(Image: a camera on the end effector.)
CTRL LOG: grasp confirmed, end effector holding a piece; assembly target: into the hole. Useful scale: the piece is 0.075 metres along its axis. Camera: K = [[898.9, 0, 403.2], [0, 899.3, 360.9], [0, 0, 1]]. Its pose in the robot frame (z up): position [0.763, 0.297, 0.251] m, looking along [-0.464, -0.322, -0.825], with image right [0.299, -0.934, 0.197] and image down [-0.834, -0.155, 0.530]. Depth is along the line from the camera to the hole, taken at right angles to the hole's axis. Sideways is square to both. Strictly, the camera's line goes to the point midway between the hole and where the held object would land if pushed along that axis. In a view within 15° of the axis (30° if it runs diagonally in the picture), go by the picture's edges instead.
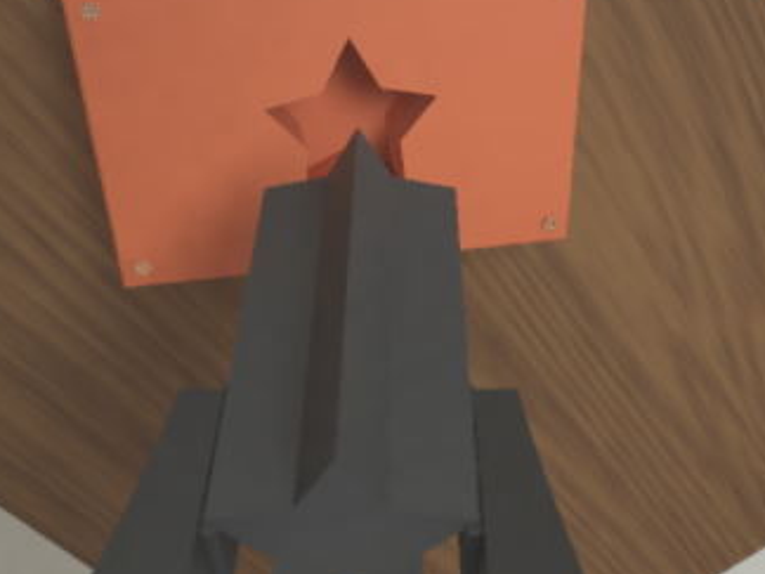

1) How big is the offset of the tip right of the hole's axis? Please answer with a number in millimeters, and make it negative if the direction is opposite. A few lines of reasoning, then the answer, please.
Tip at (361, 213), hole at (353, 130)
Gap along the axis ≈ 41.7 mm
Pushed straight in, it lands at (333, 142)
Its miss has a component of 23.7 px left
Scale that way ≈ 4.29 px/mm
Offset = 23.7 / 4.29 = 5.5 mm
Answer: -5.5
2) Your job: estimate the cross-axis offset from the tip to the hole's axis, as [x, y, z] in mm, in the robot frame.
[4.0, -3.9, 0.0]
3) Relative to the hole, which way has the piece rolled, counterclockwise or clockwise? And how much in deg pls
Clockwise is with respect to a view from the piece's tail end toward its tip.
0°
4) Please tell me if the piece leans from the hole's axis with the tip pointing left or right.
right
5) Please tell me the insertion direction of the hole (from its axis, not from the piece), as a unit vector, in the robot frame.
[0.00, 0.00, -1.00]
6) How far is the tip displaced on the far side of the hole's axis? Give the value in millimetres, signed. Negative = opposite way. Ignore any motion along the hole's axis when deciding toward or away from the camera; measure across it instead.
+0.6
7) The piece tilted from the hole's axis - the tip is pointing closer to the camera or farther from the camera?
closer
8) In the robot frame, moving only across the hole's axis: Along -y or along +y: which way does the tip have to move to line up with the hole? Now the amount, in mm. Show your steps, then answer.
Move right ≈ 5.5 mm, along [0.62, -0.78, 0.00]
Move farther from the camera ≈ -0.6 mm, along [-0.78, -0.62, 0.00]
y: 5.5 × -0.78 + -0.6 × -0.62 = -3.9 mm
Answer: -y, 3.9 mm
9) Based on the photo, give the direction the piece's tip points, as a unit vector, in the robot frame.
[0.28, -0.11, -0.95]
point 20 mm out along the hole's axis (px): (367, 160)
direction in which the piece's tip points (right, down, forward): [0.00, -0.72, 0.69]
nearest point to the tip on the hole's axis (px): (385, 198)
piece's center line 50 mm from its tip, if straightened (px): (413, 344)
